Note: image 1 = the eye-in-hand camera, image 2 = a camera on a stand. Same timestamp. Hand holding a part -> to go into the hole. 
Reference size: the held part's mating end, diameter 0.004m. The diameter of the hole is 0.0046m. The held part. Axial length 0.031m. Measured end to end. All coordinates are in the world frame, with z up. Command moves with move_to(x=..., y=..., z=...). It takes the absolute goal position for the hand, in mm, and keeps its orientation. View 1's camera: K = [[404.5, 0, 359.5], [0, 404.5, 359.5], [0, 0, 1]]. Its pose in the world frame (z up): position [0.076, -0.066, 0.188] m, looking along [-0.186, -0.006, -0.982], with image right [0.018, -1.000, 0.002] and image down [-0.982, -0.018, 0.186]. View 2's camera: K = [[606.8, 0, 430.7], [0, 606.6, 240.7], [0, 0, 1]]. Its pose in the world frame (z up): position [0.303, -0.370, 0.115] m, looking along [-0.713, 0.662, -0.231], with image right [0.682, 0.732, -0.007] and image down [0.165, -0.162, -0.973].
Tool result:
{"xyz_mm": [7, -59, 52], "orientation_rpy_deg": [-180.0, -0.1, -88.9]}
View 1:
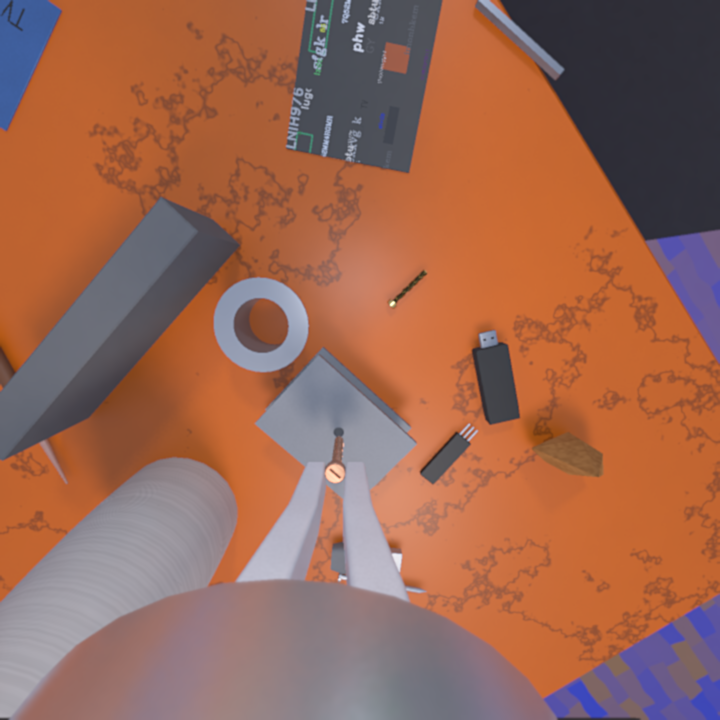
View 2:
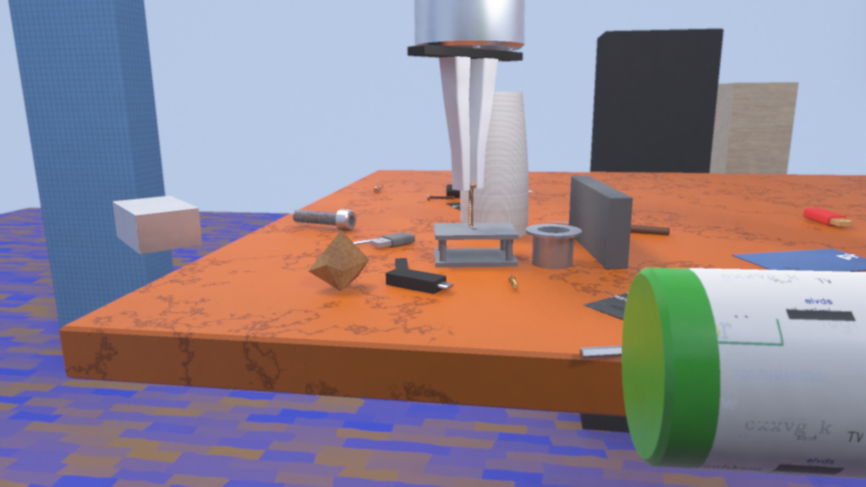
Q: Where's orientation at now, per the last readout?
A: [-180.0, -0.1, -88.9]
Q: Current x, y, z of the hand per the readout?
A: [7, -59, 52]
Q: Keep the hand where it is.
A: move_to(x=7, y=-59, z=52)
